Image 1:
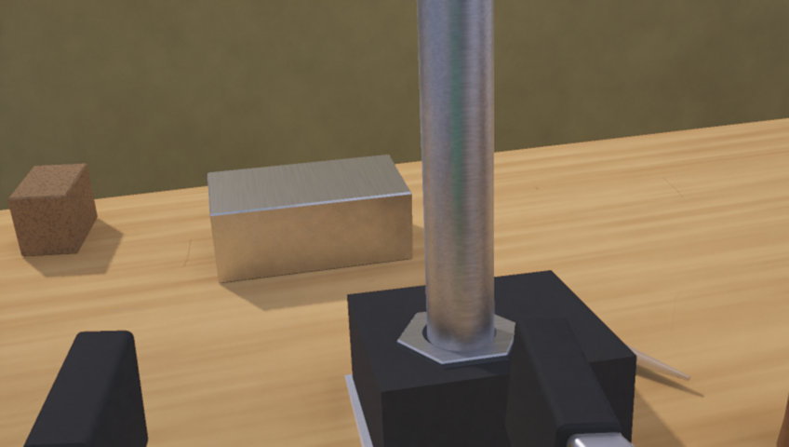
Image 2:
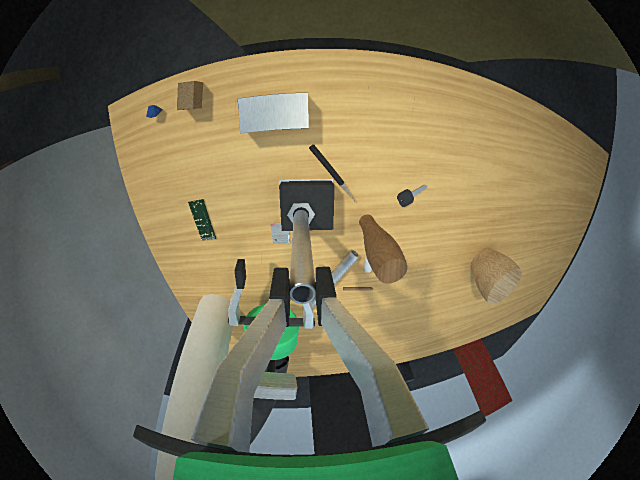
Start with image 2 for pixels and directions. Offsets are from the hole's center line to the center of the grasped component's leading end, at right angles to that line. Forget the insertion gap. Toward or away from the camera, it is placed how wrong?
Too far away from the camera
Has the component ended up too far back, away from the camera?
Yes
